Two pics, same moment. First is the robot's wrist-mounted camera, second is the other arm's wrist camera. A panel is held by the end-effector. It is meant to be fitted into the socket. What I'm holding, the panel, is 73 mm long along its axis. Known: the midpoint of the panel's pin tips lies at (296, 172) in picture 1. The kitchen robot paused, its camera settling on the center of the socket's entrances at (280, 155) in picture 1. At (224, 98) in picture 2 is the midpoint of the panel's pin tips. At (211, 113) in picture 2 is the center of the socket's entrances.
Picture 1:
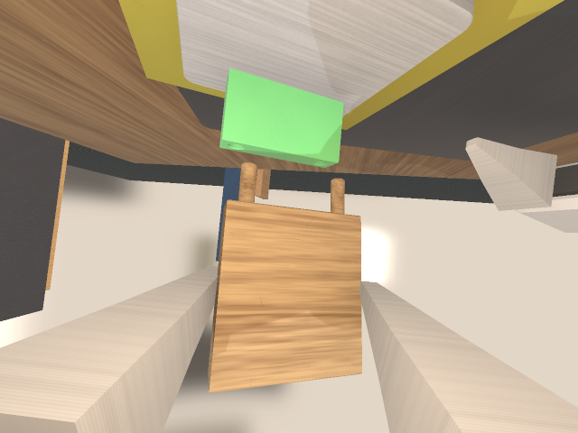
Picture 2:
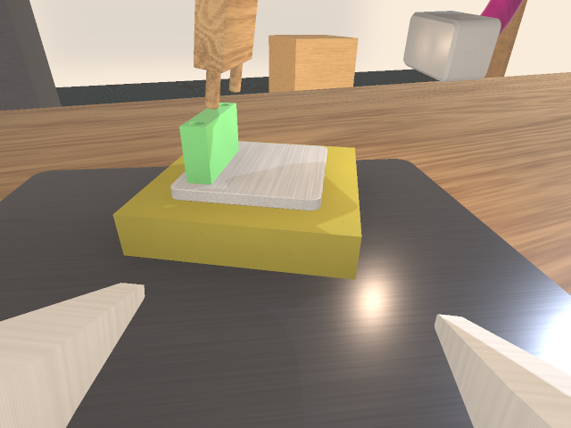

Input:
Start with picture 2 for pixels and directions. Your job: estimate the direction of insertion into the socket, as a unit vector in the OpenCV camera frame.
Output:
[-0.01, 0.87, 0.50]
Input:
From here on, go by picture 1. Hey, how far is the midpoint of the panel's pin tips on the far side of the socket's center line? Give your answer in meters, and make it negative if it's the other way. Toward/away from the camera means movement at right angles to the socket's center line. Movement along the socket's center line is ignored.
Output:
-0.0068
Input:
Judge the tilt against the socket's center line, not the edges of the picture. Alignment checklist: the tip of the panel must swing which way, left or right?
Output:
right
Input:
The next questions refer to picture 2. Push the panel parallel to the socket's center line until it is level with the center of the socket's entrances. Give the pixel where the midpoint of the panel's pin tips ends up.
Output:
(225, 116)
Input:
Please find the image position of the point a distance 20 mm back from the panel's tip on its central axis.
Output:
(227, 52)
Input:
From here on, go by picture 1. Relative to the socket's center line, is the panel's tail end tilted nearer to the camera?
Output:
Yes
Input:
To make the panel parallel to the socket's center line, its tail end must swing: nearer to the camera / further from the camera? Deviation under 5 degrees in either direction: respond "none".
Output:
Further
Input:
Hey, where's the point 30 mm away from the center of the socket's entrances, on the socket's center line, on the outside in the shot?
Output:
(274, 225)
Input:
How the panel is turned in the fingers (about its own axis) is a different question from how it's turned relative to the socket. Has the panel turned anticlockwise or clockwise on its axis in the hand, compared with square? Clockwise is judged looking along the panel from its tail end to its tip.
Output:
Clockwise
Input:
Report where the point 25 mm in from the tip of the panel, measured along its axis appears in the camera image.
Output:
(293, 235)
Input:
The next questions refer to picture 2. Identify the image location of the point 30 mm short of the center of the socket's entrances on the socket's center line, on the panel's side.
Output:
(204, 45)
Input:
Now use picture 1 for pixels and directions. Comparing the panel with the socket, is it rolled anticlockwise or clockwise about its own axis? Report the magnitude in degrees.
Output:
1 degree anticlockwise
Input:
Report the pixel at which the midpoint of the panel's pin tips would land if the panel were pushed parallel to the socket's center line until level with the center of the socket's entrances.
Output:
(298, 152)
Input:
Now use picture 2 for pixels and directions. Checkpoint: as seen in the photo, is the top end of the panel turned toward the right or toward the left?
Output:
right
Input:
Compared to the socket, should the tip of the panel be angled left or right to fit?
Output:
Right.
